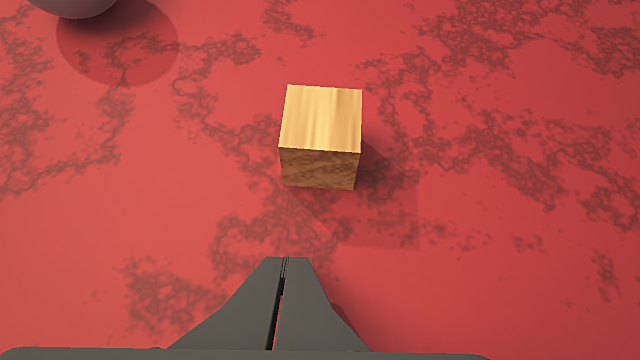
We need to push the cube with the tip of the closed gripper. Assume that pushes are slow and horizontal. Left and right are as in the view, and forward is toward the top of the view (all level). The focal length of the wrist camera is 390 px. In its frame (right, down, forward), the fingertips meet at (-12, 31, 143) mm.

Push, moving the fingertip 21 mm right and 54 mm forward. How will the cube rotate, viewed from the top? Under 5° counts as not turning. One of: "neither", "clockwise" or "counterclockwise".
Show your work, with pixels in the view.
The push goes from (286, 264) to (339, 142).
In the view, it goes mostly up.
The center of mass is at (321, 139).
The push's line passes right of the center of mass.
Pushing up, right of the center of mass, turns it counterclockwise.
Answer: counterclockwise

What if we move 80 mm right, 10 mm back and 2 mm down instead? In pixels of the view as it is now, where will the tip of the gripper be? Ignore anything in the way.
(507, 293)

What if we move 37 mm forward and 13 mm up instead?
(288, 160)
